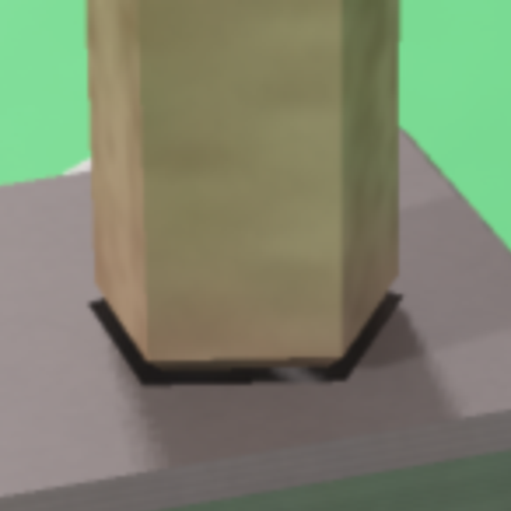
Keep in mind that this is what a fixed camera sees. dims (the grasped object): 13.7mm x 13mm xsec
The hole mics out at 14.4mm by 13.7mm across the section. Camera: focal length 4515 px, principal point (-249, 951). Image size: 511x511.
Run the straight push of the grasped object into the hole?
Yes. It's lined up and straight, so push it straight in.
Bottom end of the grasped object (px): (245, 318)
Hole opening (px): (244, 322)
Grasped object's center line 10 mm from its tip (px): (242, 111)
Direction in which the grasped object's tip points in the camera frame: [0.07, 0.83, 0.55]
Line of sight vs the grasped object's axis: 64 degrees
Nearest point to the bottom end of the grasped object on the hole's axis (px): (244, 319)
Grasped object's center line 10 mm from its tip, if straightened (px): (243, 112)
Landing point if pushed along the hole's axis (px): (245, 321)
